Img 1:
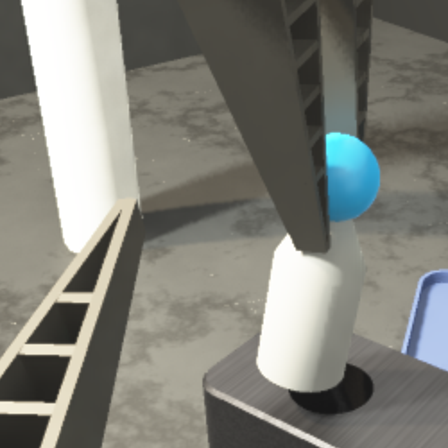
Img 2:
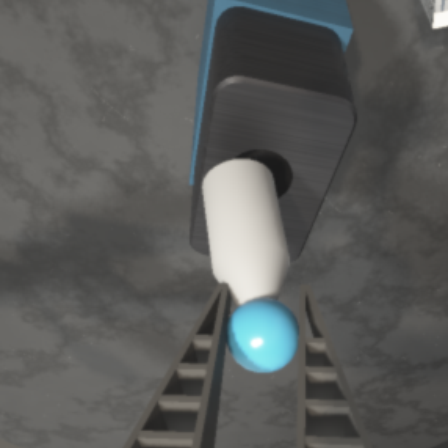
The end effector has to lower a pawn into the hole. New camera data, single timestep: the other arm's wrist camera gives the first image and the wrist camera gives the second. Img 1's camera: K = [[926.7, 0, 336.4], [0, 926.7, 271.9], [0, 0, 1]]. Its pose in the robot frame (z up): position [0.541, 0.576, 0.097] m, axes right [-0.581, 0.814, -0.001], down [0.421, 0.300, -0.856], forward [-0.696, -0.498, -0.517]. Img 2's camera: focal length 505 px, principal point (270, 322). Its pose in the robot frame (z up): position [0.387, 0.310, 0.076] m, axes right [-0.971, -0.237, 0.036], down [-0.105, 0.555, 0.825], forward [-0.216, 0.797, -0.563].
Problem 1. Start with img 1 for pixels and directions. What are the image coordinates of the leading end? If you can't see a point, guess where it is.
(300, 367)
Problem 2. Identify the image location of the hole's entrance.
(331, 386)
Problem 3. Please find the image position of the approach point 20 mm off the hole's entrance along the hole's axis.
(330, 334)
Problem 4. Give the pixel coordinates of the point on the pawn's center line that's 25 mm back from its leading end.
(313, 296)
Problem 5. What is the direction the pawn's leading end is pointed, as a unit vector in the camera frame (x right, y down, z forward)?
[-0.18, 0.87, 0.46]
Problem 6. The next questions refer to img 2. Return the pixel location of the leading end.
(238, 184)
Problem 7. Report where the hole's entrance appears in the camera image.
(259, 177)
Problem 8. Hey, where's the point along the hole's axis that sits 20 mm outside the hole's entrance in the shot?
(260, 213)
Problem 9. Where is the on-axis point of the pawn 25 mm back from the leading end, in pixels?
(247, 239)
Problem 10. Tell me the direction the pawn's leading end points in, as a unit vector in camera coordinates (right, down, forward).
[-0.16, -0.89, 0.43]
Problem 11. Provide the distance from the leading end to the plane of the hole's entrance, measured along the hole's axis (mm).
11.5
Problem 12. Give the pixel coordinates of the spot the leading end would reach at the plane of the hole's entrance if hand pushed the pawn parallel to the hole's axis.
(237, 164)
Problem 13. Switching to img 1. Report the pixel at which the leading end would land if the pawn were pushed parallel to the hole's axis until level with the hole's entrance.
(301, 397)
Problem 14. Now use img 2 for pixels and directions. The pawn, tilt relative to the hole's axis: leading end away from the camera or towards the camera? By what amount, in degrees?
8° towards
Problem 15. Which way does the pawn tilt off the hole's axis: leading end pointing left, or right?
left
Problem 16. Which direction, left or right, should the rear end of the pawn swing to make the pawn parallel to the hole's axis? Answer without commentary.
left
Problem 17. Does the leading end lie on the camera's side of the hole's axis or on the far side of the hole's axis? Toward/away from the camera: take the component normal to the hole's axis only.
camera's side
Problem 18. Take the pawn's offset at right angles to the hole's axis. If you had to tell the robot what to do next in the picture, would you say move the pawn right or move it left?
I'd say move it right.
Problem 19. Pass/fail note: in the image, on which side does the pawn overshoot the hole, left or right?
Left
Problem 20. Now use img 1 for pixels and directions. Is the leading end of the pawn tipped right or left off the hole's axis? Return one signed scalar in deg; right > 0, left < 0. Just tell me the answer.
-10
